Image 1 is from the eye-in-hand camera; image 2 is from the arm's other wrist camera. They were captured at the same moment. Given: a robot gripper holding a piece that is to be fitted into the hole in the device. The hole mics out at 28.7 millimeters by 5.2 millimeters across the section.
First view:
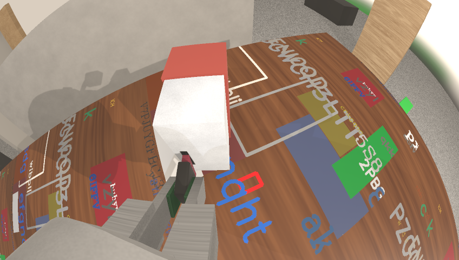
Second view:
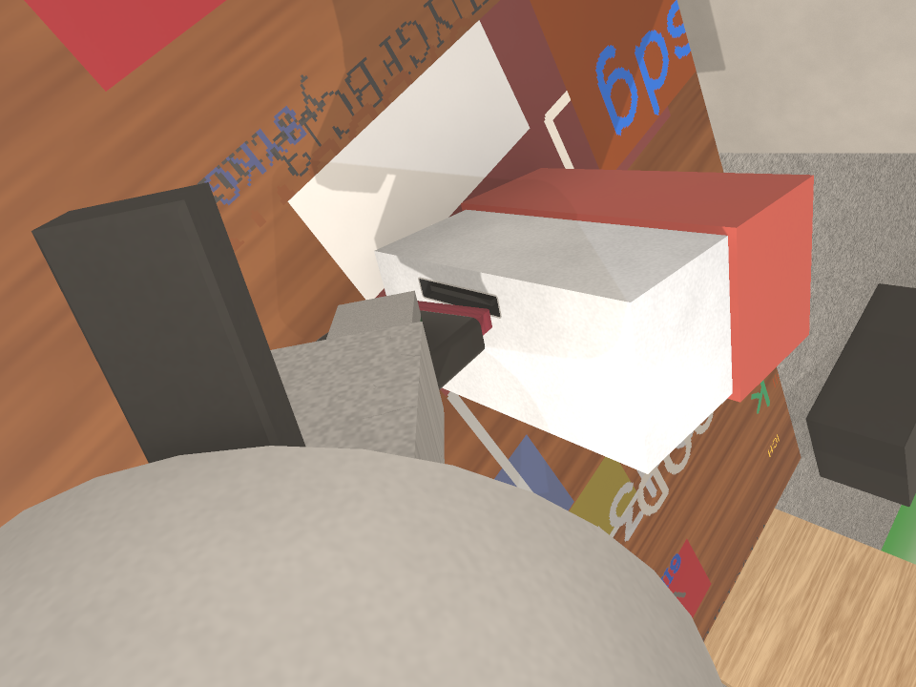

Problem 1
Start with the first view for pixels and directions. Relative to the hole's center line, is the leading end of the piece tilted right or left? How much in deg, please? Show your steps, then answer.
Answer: Leading end at (189, 164)
10 mm back along its center line: (188, 176)
If it were straight, that would be at (189, 177)
The difference has a component of 0.6 px left
At about 1.34 px/mm, that's 0.6 / 1.34 = 0.4 mm
Its back end leans asin(0.4 / 10) = 2° that way, so its leading end points right
Final answer: right, 2 deg
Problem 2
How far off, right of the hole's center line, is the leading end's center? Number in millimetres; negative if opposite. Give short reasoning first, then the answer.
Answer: Leading end at (189, 164), hole at (188, 158)
Gap along the axis ≈ 5.3 mm
Pushed straight in, it lands at (190, 158)
Its miss has a component of 2.1 px right
Scale that way ≈ 1.27 px/mm
Offset = 2.1 / 1.27 = 1.7 mm
Final answer: +1.7
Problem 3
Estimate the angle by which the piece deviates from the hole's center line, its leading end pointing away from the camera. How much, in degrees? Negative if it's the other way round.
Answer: +12
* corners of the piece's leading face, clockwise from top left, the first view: (182, 154), (189, 154), (196, 173), (190, 173)
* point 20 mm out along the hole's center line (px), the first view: (186, 183)
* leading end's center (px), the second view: (442, 311)
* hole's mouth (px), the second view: (457, 296)
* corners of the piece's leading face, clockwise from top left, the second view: (396, 297), (489, 308), (493, 327), (400, 314)
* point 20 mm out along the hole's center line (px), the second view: (392, 331)
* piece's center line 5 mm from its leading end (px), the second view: (429, 321)
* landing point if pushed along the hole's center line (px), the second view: (458, 302)
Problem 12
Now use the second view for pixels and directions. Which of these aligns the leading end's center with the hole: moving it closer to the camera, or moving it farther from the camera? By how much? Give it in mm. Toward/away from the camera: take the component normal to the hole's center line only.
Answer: closer, 0.8 mm
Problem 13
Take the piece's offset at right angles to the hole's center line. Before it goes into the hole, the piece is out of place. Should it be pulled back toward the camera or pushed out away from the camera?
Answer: Pulled back
